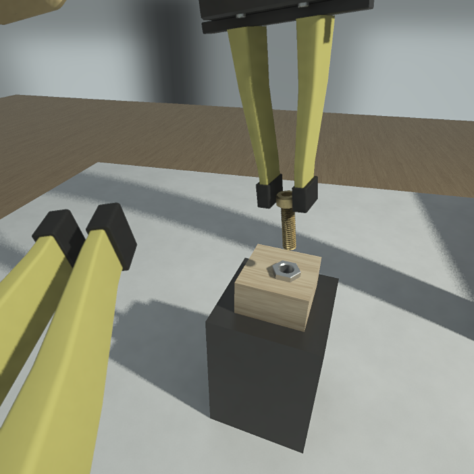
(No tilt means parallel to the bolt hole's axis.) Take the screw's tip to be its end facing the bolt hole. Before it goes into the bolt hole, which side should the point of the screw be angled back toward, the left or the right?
It should be angled back toward the left.

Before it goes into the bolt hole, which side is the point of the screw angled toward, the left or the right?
It's angled toward the right.

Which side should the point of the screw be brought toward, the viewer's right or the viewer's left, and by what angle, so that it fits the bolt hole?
The viewer's left, 7°

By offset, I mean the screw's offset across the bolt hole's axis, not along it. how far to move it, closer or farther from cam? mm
farther, 3.8 mm

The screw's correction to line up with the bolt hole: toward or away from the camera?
Away

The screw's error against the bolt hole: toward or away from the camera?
Toward
